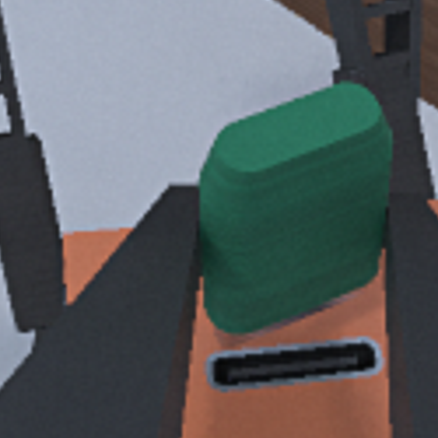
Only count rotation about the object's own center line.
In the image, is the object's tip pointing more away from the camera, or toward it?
away
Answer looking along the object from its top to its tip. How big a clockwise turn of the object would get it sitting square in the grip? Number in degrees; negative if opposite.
29
